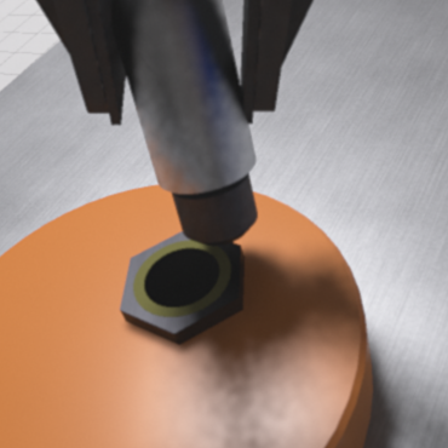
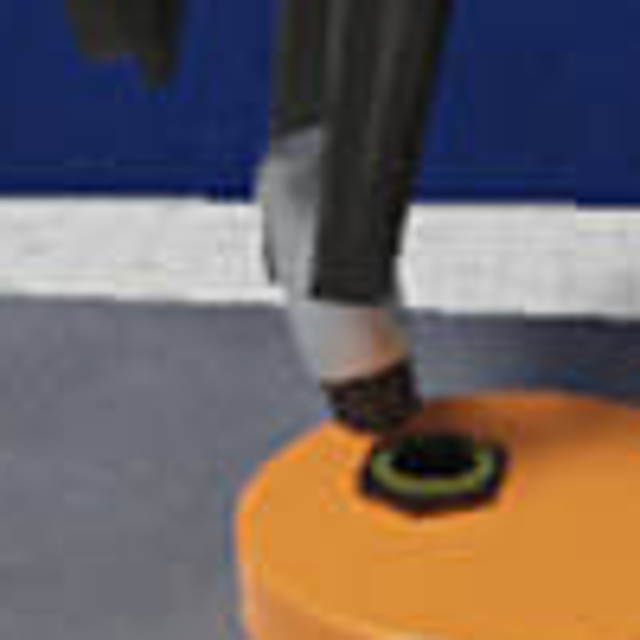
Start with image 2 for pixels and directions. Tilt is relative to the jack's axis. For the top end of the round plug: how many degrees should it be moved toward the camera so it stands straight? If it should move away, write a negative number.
-4.9°
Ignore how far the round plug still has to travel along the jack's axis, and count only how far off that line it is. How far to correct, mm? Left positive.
-9 mm
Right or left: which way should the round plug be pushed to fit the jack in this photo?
It should be pushed to the right.
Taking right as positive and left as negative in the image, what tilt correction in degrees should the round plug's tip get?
-12.9°
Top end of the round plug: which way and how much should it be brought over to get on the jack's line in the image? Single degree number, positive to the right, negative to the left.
12.9°
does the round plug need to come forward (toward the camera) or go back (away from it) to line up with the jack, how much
forward, 7 mm
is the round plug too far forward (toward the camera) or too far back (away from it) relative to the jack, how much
too far back, 7 mm
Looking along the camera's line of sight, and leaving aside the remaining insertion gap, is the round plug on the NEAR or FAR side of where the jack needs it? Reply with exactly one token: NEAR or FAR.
FAR
